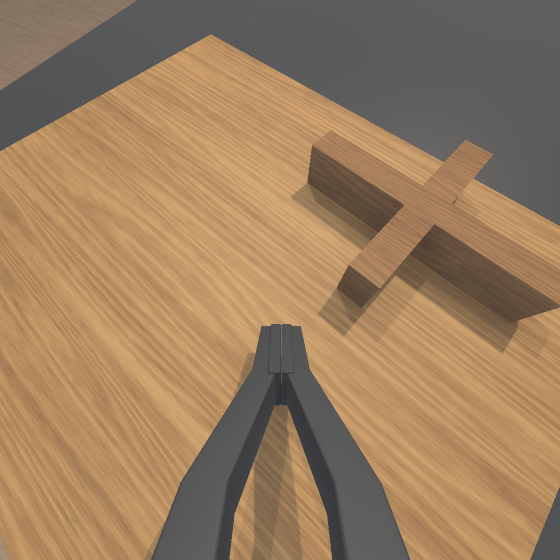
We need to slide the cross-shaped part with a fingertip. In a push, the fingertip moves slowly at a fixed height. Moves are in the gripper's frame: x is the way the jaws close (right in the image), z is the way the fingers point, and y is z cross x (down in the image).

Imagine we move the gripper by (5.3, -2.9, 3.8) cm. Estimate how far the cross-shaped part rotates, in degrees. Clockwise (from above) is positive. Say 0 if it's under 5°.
0

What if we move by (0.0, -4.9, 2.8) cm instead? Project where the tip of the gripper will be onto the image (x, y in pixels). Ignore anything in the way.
(281, 237)
